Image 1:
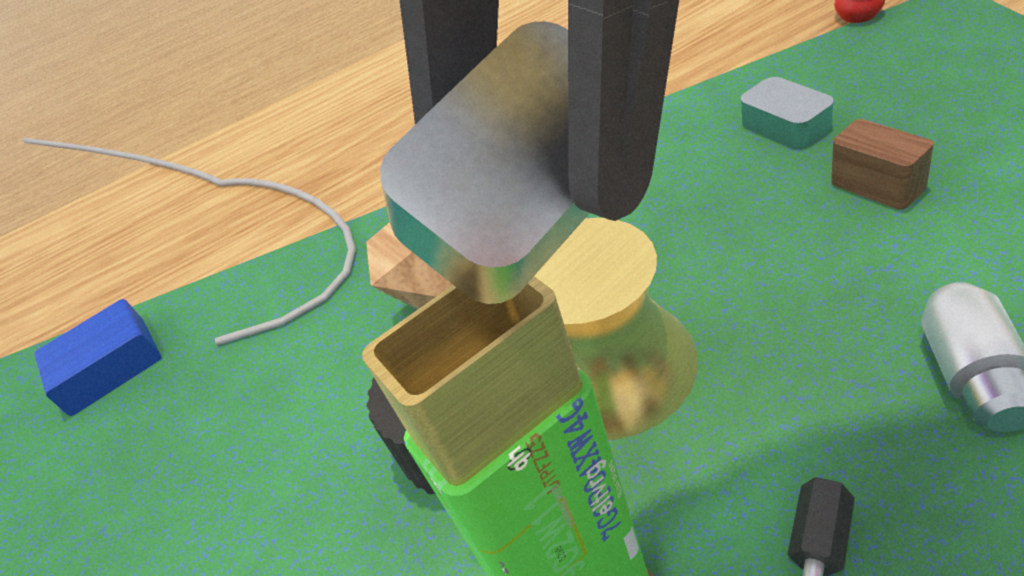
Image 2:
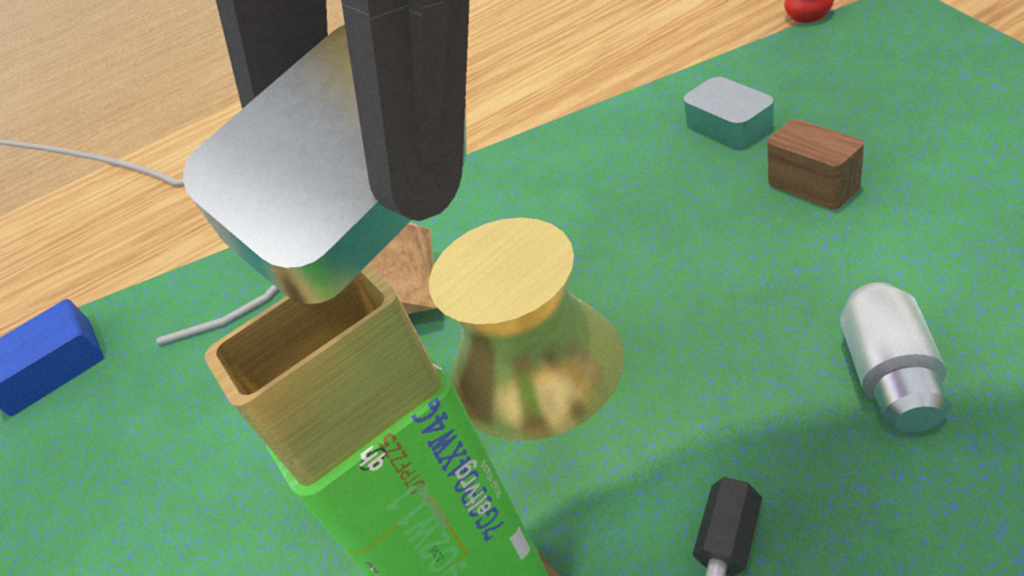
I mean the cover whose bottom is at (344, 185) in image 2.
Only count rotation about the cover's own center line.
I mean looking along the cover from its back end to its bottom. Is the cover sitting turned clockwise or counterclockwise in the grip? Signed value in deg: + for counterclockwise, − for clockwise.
-2

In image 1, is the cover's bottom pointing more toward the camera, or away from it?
away
